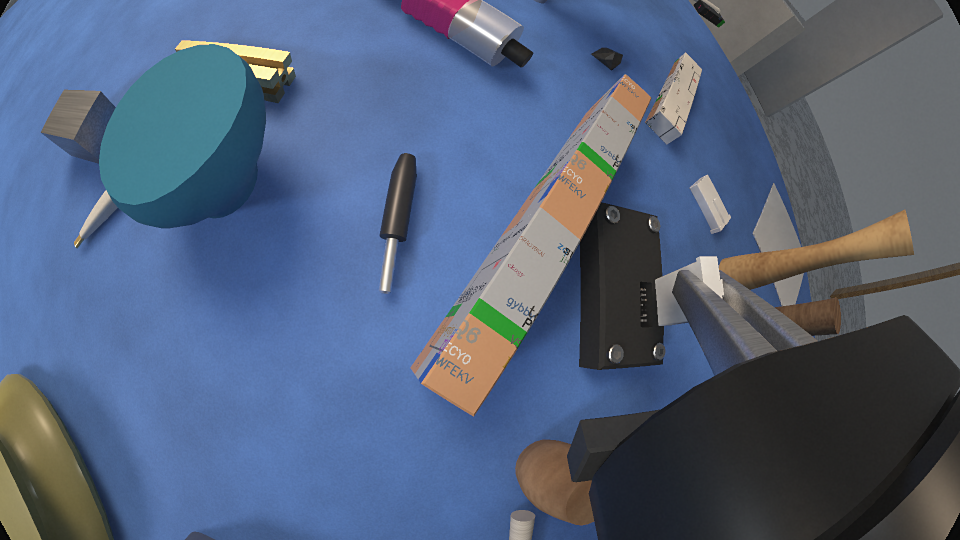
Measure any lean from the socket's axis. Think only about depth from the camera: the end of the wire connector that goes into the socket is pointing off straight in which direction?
Away from the camera
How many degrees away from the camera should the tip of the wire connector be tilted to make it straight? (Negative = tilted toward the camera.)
-15.5°
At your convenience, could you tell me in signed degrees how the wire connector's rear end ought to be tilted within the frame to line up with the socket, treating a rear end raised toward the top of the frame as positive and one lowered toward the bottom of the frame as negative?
-4.0°
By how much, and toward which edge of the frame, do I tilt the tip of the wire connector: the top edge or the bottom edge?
4.0° toward the top edge
